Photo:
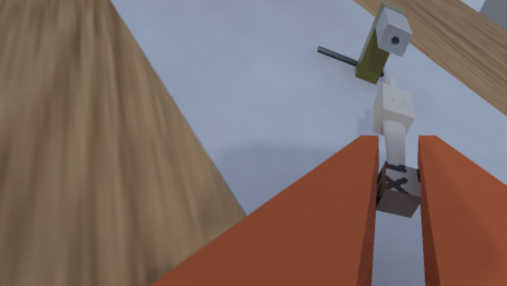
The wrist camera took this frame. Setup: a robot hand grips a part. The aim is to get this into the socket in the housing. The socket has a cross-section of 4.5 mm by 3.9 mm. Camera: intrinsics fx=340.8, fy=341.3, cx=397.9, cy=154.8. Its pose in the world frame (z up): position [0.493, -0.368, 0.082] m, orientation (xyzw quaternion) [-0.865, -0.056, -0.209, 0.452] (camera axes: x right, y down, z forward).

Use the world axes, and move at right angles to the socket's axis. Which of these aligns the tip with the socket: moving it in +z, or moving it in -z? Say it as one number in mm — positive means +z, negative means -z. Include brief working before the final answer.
Move right ≈ 5.6 mm, along [0.80, 0.00, 0.60]
Move away from the camera ≈ 4.1 mm, along [0.60, 0.00, -0.80]
z: 5.6 × 0.6 + 4.1 × -0.8 = 0.1 mm
=> 0.1

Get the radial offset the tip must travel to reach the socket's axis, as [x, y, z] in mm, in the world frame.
[6.9, 0.0, 0.0]

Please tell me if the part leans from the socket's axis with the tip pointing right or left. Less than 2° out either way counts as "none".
right

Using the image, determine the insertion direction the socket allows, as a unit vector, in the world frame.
[0.00, 1.00, 0.00]

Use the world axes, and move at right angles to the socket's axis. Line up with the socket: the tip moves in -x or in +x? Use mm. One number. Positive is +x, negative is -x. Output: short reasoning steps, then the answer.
Move right ≈ 5.6 mm, along [0.80, 0.00, 0.60]
Move away from the camera ≈ 4.1 mm, along [0.60, 0.00, -0.80]
x: 5.6 × 0.8 + 4.1 × 0.6 = 6.9 mm
=> 6.9

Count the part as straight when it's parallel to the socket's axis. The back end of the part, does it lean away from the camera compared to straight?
Yes

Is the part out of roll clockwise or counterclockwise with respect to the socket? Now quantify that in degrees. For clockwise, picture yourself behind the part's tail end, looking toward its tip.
Hard to tell from this view: somewhere between 13° clockwise and 18° counterclockwise. A closer look or another angle would help.

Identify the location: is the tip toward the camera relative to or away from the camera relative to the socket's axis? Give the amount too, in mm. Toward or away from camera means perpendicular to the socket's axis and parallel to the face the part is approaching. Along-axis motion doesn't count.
toward, 4.1 mm

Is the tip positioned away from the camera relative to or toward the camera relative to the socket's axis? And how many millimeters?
toward, 4.1 mm
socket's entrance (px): [395, 40]
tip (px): [390, 81]
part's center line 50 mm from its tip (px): [397, 177]
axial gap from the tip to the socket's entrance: 54.9 mm
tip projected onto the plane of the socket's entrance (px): [382, 35]
